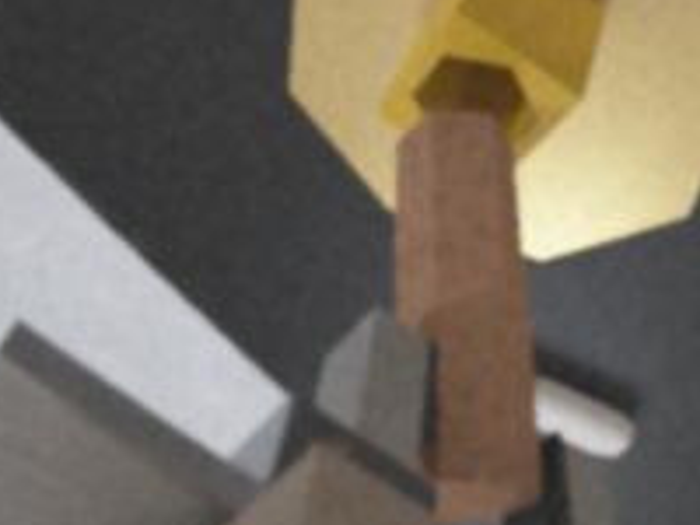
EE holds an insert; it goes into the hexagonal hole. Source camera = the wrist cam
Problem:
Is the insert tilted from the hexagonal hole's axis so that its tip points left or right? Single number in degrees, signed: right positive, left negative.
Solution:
-20
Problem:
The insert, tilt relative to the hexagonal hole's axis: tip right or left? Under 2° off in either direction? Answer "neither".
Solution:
Left
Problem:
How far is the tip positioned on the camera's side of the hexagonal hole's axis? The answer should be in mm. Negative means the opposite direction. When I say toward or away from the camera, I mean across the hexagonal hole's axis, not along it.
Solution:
-0.4
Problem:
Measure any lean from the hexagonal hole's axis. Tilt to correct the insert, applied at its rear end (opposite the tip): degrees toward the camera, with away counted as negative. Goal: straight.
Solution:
6°
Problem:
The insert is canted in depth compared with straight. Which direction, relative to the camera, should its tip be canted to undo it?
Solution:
Away from the camera
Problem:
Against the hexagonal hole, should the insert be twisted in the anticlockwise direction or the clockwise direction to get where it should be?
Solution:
anticlockwise
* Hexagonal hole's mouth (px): [474, 107]
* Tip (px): [454, 146]
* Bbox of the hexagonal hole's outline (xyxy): [414, 55, 536, 155]
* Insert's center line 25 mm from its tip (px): [460, 268]
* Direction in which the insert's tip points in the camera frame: [0.01, -0.85, 0.53]
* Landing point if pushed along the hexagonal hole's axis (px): [471, 107]
